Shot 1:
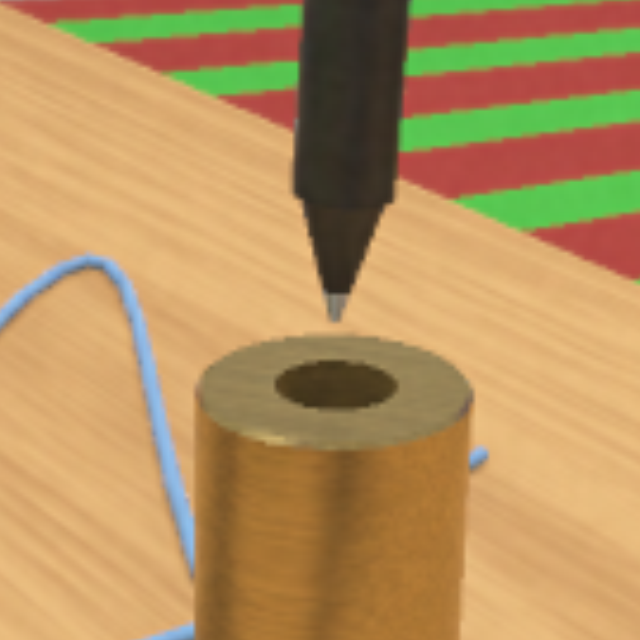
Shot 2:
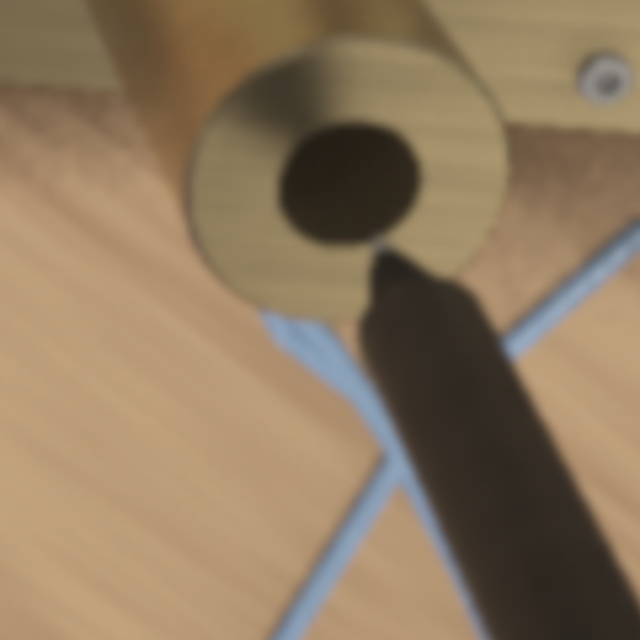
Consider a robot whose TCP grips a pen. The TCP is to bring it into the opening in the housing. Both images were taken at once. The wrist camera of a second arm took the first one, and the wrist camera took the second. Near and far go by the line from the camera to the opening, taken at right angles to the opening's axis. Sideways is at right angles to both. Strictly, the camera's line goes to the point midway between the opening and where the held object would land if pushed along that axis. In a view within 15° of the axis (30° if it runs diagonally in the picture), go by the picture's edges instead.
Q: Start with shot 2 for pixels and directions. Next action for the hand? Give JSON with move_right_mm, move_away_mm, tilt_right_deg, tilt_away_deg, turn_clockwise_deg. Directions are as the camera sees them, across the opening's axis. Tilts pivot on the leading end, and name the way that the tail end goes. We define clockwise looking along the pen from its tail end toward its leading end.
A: {"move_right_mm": 0.2, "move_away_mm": -1.5, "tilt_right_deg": 2, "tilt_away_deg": 0, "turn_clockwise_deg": 0}
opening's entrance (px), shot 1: [336, 384]
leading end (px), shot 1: [334, 320]
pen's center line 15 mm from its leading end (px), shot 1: [349, 115]
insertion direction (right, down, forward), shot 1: [-0.09, 0.94, 0.34]
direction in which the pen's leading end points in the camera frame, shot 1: [-0.13, 0.94, 0.32]
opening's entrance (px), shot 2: [349, 185]
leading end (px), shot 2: [378, 242]
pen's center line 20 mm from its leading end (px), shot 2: [477, 444]
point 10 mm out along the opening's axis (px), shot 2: [399, 272]
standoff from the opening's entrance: 4 mm
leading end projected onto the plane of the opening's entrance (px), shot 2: [357, 205]
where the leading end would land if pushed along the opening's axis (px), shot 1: [333, 376]
